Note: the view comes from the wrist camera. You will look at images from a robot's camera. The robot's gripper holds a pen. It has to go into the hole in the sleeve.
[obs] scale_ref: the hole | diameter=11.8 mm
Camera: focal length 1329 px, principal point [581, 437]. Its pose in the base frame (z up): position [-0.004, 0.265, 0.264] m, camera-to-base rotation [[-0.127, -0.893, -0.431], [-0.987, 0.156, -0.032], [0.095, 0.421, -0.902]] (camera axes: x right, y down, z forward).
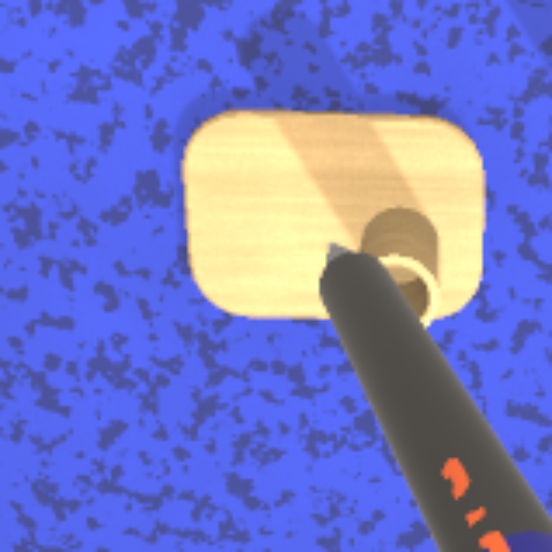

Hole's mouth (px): [395, 297]
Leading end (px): [331, 245]
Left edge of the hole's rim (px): [362, 291]
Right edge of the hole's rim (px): [428, 303]
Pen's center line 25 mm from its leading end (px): [357, 290]
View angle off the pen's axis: 17 degrees
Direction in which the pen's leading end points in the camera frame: [-0.31, -0.39, 0.87]
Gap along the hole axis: 20.5 mm
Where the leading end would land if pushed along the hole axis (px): [340, 210]
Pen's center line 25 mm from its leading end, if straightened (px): [318, 296]

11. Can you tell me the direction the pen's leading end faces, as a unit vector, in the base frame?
[0.01, 0.22, -0.98]

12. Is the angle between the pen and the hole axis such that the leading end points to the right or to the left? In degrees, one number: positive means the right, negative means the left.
-12

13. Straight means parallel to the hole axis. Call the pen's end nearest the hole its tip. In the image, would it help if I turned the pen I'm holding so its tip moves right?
Yes

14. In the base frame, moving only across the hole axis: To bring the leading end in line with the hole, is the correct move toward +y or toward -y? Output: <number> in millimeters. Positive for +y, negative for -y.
-6.3

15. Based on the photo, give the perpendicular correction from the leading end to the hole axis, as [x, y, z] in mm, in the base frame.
[-17.1, -6.3, 0.0]

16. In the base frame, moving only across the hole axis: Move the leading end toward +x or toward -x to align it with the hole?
-x

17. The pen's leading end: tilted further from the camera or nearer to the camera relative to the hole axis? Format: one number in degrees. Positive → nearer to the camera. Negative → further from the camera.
-4

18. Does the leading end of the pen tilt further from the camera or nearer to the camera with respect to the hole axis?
Further

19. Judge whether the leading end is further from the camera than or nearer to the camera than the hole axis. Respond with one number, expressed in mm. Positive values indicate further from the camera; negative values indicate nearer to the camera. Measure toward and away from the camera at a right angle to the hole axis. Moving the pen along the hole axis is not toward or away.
-13.8

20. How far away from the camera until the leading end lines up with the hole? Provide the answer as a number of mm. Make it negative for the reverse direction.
+13.8
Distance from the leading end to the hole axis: 18.2 mm
